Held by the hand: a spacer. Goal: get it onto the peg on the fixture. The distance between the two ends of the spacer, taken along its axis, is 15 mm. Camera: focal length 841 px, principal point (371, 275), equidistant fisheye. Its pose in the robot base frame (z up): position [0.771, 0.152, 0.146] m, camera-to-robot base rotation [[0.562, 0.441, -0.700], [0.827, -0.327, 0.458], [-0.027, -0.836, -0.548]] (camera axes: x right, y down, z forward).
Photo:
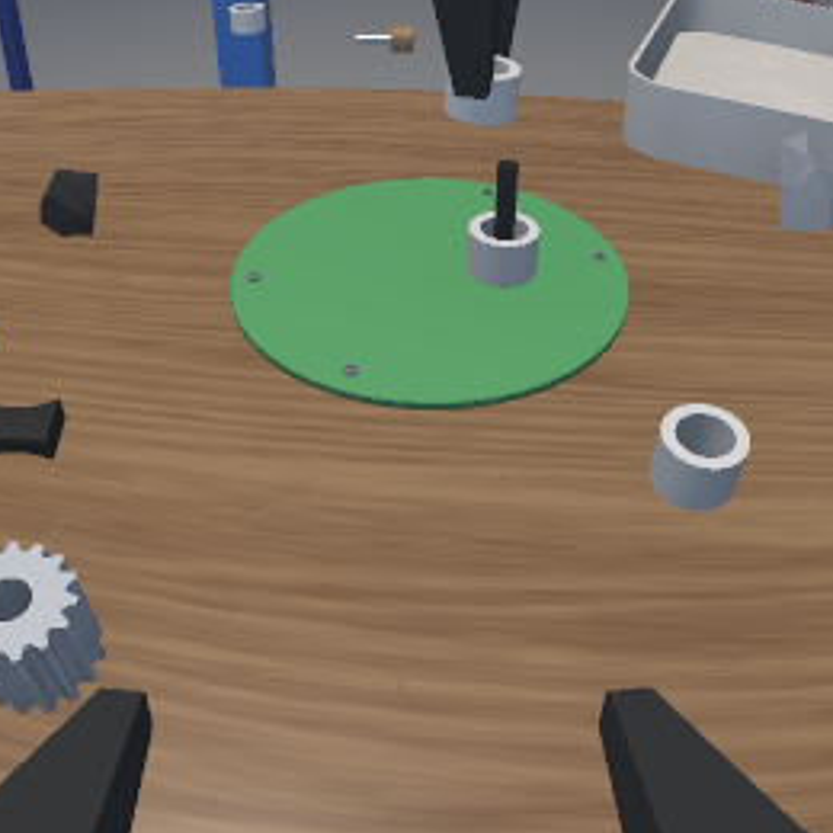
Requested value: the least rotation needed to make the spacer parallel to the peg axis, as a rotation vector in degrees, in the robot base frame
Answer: [2, -4, 0]
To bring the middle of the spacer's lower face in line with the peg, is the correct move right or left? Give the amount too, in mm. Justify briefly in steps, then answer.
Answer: Leading end at (479, 111), peg at (508, 164)
Gap along the axis ≈ 10.7 mm
Pushed straight on, it lands at (478, 143)
Its miss has a component of 30.3 px left
Scale that way ≈ 3.34 px/mm
Offset = 30.3 / 3.34 = 9.1 mm
Final answer: 9.1 mm right
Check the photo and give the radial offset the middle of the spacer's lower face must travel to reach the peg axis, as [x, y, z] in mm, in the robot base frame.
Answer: [16.3, -2.6, 0.0]
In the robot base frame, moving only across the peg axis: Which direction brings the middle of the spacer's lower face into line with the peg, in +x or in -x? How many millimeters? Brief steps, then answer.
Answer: Move right ≈ 9.1 mm, along [0.68, 0.74, 0.00]
Move away from the camera ≈ -13.8 mm, along [-0.74, 0.68, 0.00]
x: 9.1 × 0.68 + -13.8 × -0.74 = 16.4 mm
Final answer: 16.4 mm +x
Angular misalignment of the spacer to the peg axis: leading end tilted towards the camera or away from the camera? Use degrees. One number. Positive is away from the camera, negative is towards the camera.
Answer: 2
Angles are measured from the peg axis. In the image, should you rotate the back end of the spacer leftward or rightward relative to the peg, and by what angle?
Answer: Leftward, 4°
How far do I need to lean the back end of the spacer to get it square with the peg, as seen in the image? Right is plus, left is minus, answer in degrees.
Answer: -4°
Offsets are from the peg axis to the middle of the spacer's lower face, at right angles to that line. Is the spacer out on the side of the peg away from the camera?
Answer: Yes
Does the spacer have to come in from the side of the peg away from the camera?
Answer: Yes
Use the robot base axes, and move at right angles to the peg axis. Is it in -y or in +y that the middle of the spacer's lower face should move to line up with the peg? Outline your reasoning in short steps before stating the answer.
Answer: Move right ≈ 9.1 mm, along [0.68, 0.74, 0.00]
Move away from the camera ≈ -13.8 mm, along [-0.74, 0.68, 0.00]
y: 9.1 × 0.74 + -13.8 × 0.68 = -2.7 mm
Final answer: -y
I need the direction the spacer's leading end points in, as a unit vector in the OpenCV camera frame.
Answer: [-0.04, 0.81, 0.58]
